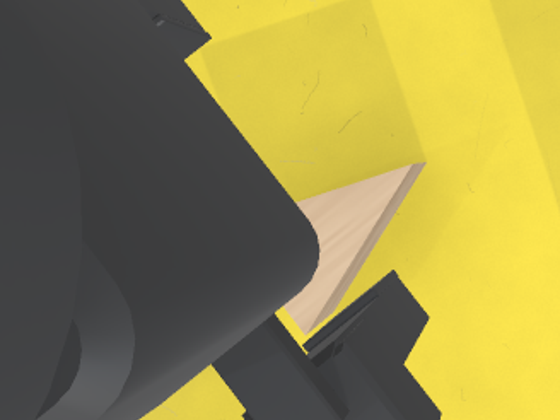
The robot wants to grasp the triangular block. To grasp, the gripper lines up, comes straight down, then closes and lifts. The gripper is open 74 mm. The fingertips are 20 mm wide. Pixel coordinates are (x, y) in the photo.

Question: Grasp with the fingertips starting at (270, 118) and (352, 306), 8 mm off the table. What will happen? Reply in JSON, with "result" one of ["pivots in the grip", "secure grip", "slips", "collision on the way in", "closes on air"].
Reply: {"result": "secure grip"}
